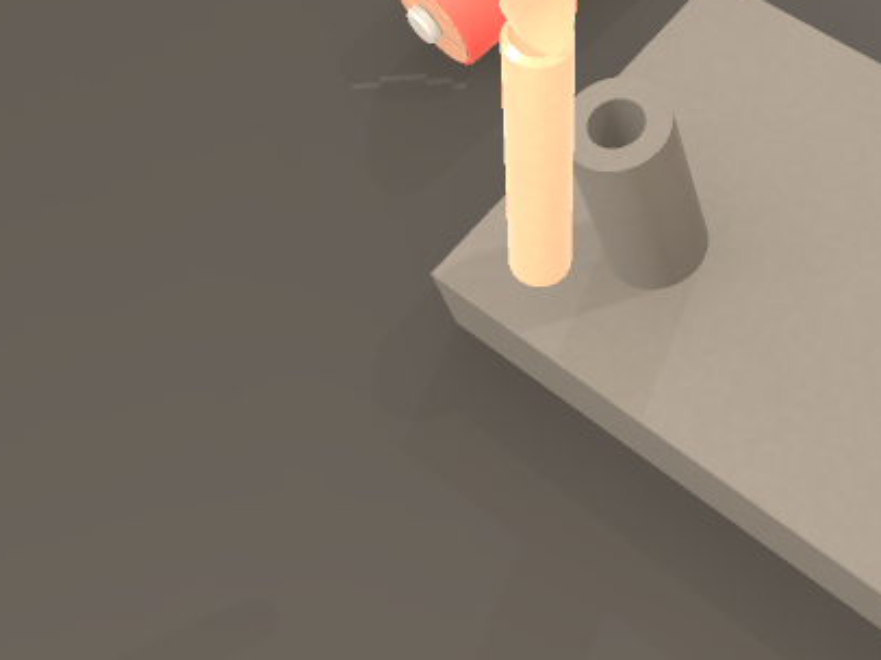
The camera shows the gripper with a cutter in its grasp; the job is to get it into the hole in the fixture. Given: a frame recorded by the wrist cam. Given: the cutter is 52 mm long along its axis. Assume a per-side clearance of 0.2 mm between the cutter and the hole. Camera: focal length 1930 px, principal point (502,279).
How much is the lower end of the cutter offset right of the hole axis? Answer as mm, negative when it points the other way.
-7.7
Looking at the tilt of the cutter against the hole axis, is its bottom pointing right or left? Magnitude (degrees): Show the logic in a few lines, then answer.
Bottom at (540,262)
20 mm back along its center line: (538,70)
If it were straight, that would be at (453,64)
The difference has a component of 77.2 px right
At about 19.46 px/mm, that's 77.2 / 19.46 = 4.0 mm
Its tail end leans asin(4.0 / 20) = 12° that way, so its bottom points left
Final answer: left, 12 degrees
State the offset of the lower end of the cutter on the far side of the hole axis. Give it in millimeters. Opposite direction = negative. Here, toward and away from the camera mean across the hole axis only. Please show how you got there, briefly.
Bottom at (540,262), hole at (616,123)
Gap along the axis ≈ 10.3 mm
Pushed straight in, it lands at (575,343)
Its miss has a component of 191.1 px towards the camera
Scale that way ≈ 12.4 px/mm
Offset = 191.1 / 12.4 = 15.4 mm
Final answer: -15.4
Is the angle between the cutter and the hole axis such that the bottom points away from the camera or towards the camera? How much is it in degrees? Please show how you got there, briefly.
If it were straight, the cutter would be seen about 34° from end-on
It's seen about 29° from end-on
Its tail end leans 34 - 29 = 5° towards the camera, so its bottom points away from the camera
Final answer: away, 5 degrees
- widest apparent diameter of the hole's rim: 61 px
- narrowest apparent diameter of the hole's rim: 48 px
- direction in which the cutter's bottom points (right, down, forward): [0.02, 0.48, 0.88]
